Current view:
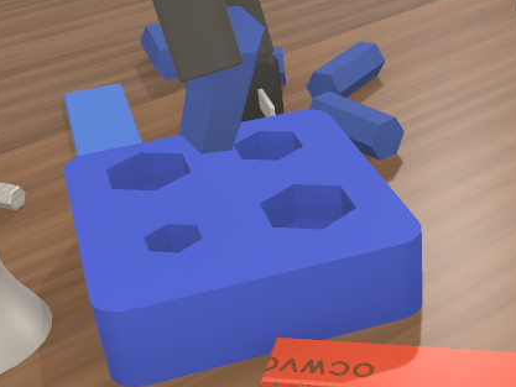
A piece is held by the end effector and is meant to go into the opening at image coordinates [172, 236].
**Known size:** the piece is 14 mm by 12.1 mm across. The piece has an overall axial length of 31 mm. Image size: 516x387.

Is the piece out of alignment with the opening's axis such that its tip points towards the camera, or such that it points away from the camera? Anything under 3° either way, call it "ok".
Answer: away
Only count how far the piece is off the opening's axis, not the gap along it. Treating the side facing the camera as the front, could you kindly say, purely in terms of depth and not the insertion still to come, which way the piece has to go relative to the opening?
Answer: Toward the front
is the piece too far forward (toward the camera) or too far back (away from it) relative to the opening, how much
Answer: too far back, 1 mm
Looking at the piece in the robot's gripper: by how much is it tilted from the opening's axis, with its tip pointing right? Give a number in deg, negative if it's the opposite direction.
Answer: -12
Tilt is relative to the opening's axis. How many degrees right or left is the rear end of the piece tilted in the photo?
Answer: 12° right.
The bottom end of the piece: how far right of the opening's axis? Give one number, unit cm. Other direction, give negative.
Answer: +1.3
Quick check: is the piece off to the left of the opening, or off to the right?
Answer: It's off to the right.
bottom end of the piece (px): [209, 130]
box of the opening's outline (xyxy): [144, 222, 200, 251]
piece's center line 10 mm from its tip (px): [215, 101]
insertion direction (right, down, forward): [0.08, 0.82, 0.57]
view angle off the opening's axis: 60°
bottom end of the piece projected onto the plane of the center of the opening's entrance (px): [224, 225]
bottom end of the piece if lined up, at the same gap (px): [153, 141]
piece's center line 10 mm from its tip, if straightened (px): [202, 87]
